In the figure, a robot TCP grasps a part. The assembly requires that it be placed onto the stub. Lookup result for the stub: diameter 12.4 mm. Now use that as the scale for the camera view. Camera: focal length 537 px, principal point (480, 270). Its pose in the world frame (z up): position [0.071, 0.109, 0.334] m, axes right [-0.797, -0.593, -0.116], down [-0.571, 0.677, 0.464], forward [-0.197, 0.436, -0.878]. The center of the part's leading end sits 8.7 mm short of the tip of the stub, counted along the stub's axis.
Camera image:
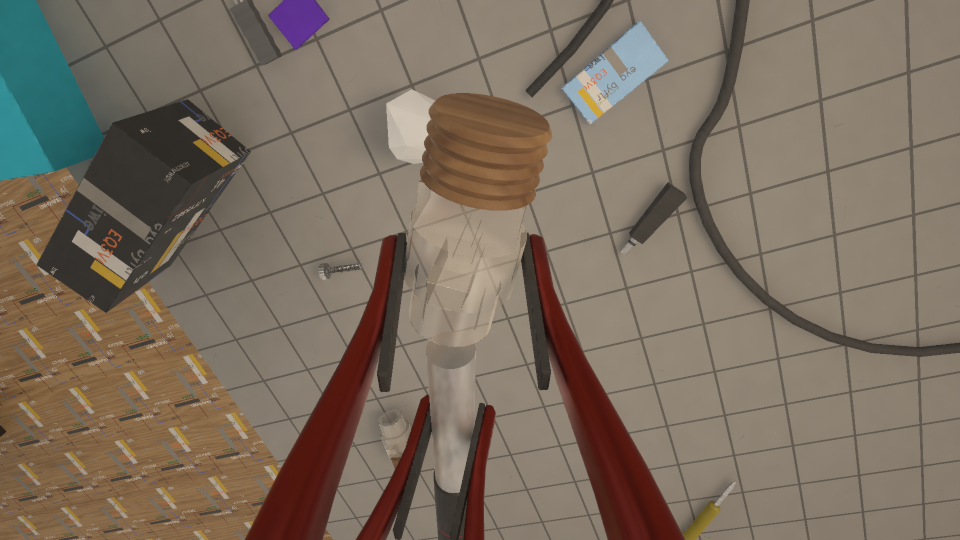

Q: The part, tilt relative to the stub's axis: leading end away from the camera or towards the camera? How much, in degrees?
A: towards, 5 degrees

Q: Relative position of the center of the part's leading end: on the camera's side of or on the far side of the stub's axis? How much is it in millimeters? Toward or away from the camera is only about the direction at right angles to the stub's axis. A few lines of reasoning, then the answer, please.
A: Leading end at (450, 318), stub at (450, 349)
Gap along the axis ≈ 8.7 mm
Pushed straight on, it lands at (450, 343)
Its miss has a component of 6.4 px away from the camera
Scale that way ≈ 3.02 px/mm
Offset = 6.4 / 3.02 = 2.1 mm
Answer: far side, 2.1 mm

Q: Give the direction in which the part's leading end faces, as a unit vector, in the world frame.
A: [-0.42, 0.90, -0.10]

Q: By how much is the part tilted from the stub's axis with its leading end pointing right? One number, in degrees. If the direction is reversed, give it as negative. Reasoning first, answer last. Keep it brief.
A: Leading end at (450, 318)
50 mm back along its center line: (491, 118)
If it were straight, that would be at (444, 123)
The difference has a component of 48.6 px right
At about 5.42 px/mm, that's 48.6 / 5.42 = 9.0 mm
Its tail end leans asin(9.0 / 50) = 10° that way, so its leading end points left
Answer: -10

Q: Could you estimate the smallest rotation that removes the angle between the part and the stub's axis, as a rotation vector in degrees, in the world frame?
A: [-6, -2, 9]

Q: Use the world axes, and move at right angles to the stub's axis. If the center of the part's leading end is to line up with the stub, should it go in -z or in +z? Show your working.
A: Move right ≈ 0.0 mm, along [-0.79, -0.59, -0.18]
Move away from the camera ≈ -2.1 mm, along [0.27, -0.07, -0.96]
z: 0.0 × -0.18 + -2.1 × -0.96 = 2.0 mm
Answer: +z
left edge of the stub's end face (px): (425, 350)
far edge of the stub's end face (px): (450, 331)
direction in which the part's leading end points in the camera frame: [-0.19, 0.81, 0.56]
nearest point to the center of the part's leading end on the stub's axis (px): (450, 325)
